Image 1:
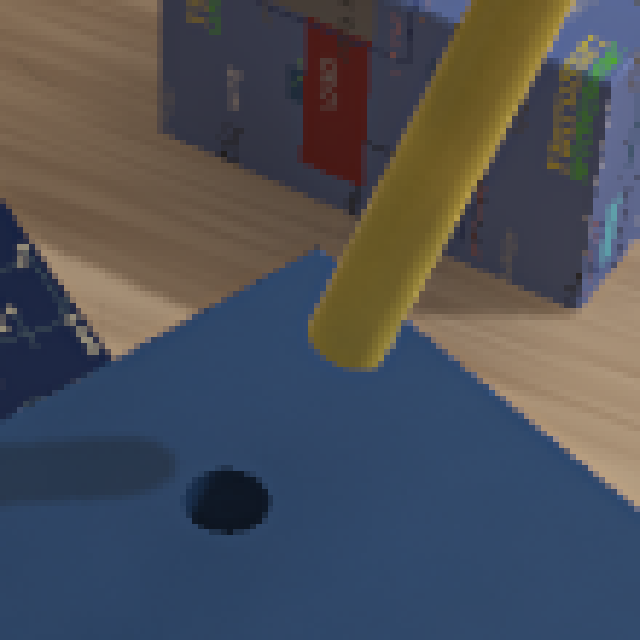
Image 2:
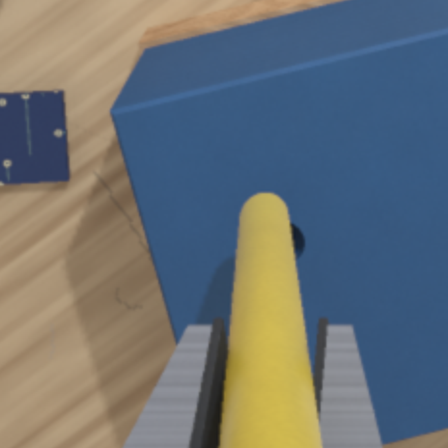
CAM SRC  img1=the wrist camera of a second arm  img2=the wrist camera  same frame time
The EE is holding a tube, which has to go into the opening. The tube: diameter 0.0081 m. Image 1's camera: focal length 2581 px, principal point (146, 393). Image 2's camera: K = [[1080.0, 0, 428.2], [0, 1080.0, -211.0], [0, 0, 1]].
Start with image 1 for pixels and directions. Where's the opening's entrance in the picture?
(226, 501)

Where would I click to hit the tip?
(346, 341)

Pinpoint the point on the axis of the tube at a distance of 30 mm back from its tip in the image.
(467, 105)

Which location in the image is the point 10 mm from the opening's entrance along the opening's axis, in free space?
(227, 432)

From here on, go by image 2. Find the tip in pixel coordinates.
(264, 218)

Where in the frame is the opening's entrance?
(281, 243)

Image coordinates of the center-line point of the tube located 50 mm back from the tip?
(266, 294)

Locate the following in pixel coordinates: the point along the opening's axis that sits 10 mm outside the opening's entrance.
(276, 274)

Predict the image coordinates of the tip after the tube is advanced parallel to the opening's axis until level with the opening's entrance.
(272, 174)

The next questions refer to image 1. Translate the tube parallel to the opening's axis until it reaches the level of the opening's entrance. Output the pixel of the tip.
(339, 450)

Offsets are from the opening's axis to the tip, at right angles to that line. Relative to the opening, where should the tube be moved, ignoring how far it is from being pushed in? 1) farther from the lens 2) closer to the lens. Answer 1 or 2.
2

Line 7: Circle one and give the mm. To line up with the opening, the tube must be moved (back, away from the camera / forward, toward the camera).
Forward, toward the camera, 8 mm

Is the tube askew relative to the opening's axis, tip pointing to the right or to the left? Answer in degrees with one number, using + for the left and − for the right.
19

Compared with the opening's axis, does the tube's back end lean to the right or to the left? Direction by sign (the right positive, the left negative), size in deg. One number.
19

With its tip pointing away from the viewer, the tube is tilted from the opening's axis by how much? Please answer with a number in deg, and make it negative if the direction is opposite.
-4

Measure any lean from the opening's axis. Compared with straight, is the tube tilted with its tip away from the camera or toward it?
It's tilted with its tip toward the camera.

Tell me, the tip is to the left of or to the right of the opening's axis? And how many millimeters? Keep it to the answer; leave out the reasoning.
Right, 11 mm
